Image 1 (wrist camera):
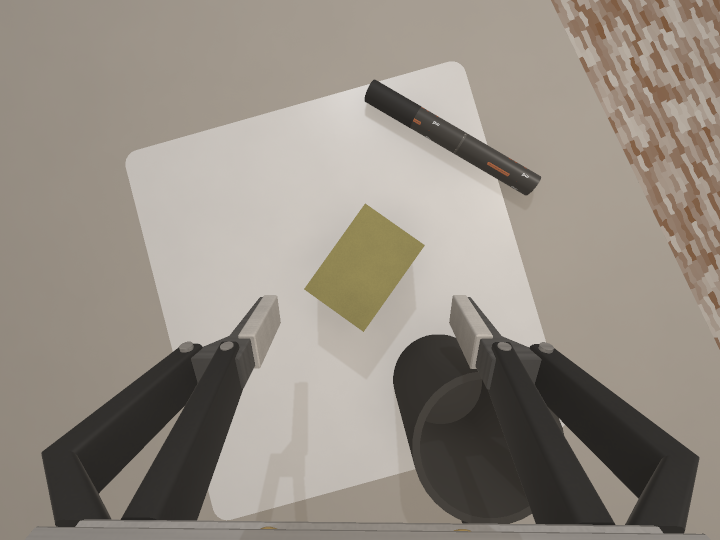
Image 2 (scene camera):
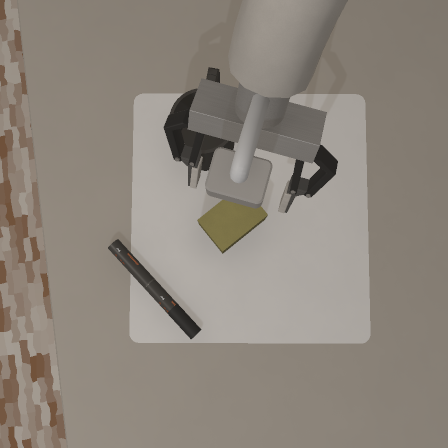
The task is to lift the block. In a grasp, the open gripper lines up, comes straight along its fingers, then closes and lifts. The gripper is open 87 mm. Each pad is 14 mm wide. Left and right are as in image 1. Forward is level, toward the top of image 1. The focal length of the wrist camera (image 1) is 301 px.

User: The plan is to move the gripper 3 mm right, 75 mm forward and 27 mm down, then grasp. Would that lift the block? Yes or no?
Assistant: No

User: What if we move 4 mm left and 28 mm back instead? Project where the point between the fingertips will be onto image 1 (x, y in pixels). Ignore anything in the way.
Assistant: [357, 365]

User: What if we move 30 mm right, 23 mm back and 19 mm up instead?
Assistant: [432, 367]

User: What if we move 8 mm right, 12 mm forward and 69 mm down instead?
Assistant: [375, 283]

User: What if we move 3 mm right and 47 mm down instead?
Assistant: [368, 302]

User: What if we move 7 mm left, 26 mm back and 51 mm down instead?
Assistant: [354, 340]

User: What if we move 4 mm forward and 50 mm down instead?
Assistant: [364, 295]

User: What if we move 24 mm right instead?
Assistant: [411, 309]

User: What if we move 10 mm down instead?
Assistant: [364, 307]
